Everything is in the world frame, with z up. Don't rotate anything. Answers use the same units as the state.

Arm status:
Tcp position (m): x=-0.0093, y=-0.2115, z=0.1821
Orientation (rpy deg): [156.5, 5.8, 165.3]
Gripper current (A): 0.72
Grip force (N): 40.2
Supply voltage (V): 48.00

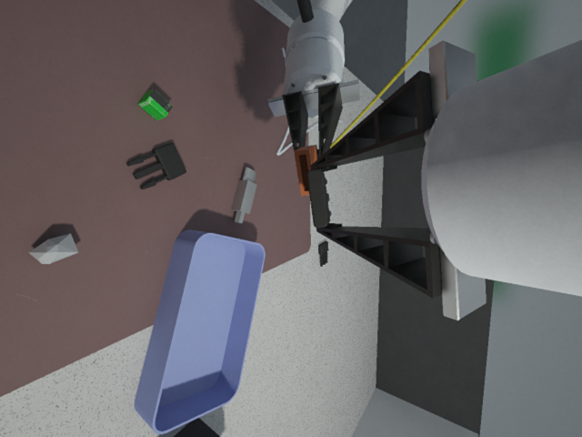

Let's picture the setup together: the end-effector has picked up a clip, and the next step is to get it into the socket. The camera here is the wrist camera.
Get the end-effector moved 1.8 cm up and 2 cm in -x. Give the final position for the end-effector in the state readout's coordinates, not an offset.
x=-0.0293, y=-0.2115, z=0.2001
